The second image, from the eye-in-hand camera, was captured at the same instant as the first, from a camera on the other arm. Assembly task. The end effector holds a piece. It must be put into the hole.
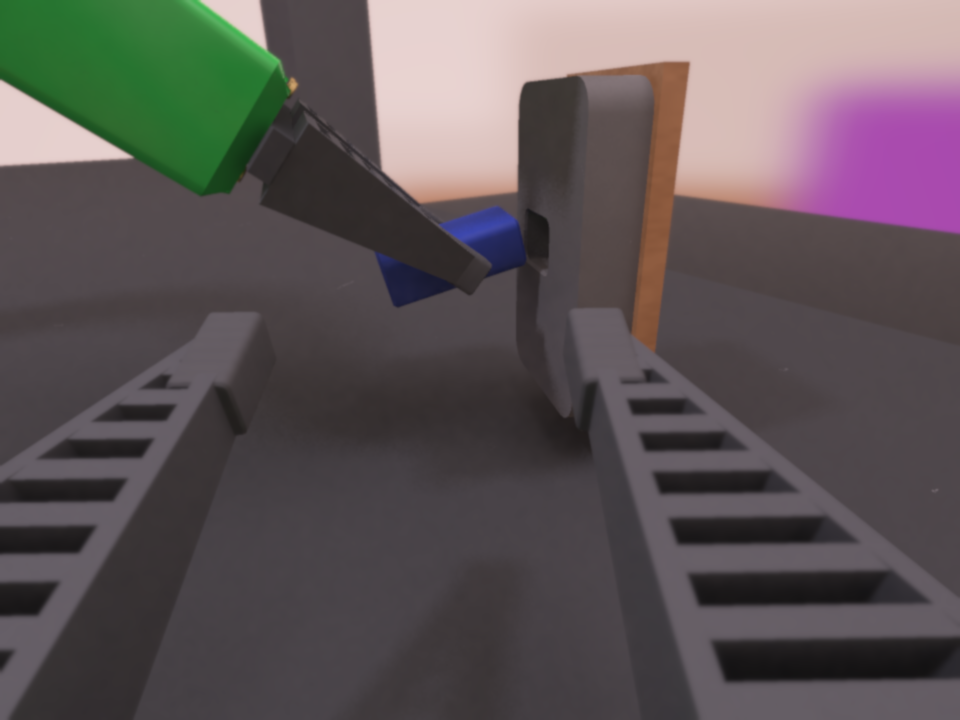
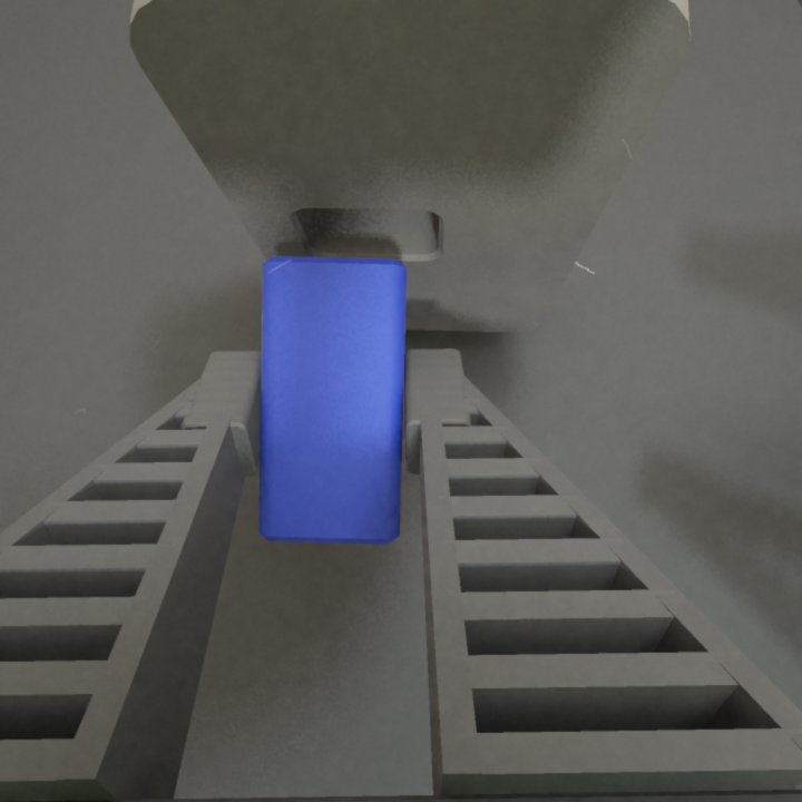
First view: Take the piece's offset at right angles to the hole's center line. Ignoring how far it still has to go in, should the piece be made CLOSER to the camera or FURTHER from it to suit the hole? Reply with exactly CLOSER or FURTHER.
CLOSER
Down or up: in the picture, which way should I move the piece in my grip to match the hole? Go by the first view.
down
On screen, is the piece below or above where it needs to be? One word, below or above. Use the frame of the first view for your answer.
above
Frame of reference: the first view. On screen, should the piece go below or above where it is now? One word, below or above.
below
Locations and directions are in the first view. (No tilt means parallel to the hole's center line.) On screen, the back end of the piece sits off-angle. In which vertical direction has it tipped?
Down
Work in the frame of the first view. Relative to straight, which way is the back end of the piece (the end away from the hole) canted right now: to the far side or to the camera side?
Far side
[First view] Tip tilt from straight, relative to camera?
3° toward the camera.
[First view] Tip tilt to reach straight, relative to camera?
3° away from the camera.
